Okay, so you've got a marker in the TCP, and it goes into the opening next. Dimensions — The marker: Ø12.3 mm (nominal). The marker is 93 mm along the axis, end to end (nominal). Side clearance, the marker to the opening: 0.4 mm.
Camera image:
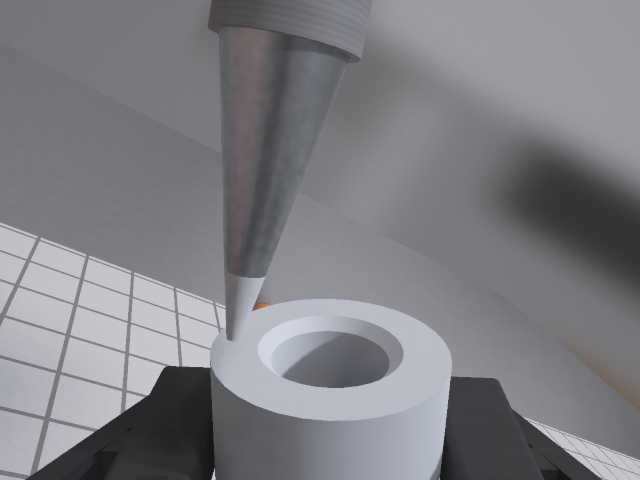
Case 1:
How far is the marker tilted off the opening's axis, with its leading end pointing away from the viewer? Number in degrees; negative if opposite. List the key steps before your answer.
If it were straight, the marker would be seen about 62° from end-on
It's seen about 67° from end-on
Its tail end leans 67 - 62 = 5° away from the viewer, so its leading end points toward the viewer
Answer: -5
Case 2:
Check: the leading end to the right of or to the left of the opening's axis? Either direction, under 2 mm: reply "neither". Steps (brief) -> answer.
Leading end at (233, 338), opening at (330, 347)
Gap along the axis ≈ 6.1 mm
Pushed straight in, it lands at (235, 397)
Its miss has a component of 94.7 px to the left
Scale that way ≈ 9.84 px/mm
Offset = 94.7 / 9.84 = 9.6 mm
Answer: left
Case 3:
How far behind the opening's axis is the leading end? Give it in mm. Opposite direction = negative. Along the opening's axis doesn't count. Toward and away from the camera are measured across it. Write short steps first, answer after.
Leading end at (233, 338), opening at (330, 347)
Gap along the axis ≈ 6.1 mm
Pushed straight in, it lands at (235, 397)
Its miss has a component of 49.4 px toward the viewer
Scale that way ≈ 5.23 px/mm
Offset = 49.4 / 5.23 = 9.4 mm
Answer: -9.4
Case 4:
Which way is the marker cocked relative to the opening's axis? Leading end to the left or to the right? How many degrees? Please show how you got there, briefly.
Leading end at (233, 338)
20 mm back along its center line: (273, 113)
If it were straight, that would be at (226, 109)
The difference has a component of 44.9 px to the right
At about 12.53 px/mm, that's 44.9 / 12.53 = 3.6 mm
Its tail end leans asin(3.6 / 20) = 10° that way, so its leading end points to the left
Answer: 10° left
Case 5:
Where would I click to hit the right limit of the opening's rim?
(389, 346)
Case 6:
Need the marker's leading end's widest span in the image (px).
14
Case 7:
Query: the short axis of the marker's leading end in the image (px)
6
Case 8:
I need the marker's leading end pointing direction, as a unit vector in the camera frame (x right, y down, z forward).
[-0.20, 0.96, 0.20]
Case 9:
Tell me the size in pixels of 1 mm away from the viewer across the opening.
4.5
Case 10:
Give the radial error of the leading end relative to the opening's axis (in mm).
13.5
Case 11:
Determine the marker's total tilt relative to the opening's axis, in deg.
12
